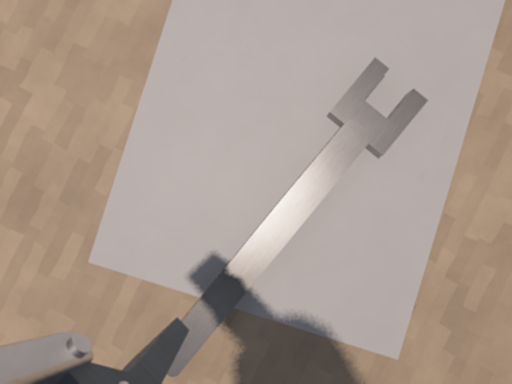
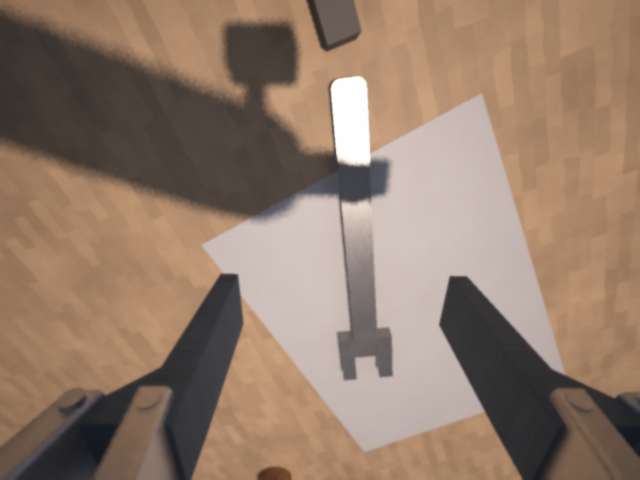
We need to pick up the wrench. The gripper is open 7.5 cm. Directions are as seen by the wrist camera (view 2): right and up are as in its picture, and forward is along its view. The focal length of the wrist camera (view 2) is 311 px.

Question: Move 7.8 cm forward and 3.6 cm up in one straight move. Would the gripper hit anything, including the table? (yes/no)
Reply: no
